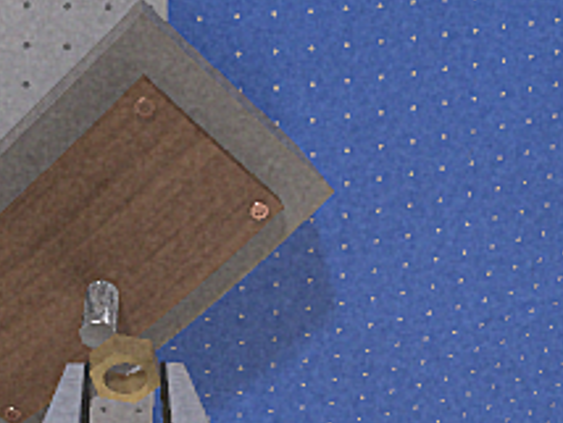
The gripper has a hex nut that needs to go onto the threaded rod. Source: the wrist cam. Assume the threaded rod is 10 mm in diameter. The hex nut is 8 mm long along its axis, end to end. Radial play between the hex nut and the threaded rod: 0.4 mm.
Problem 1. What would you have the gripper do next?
Swing the hex nut's back end 3° toward the viewer, pivoting on its leading end. Shift the hex nut 7.4 mm to the left and 1.4 mm toward the viewer. Then slide it straight on.
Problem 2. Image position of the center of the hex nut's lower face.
(125, 358)
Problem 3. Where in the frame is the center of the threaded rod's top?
(98, 335)
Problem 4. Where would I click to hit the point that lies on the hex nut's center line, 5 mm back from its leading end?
(125, 370)
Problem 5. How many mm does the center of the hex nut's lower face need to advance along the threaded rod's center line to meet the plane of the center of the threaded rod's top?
8.6 mm
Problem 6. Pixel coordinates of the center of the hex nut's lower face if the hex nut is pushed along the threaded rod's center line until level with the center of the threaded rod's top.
(125, 341)
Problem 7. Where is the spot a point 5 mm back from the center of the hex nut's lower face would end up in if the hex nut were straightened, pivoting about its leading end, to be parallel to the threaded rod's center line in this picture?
(124, 369)
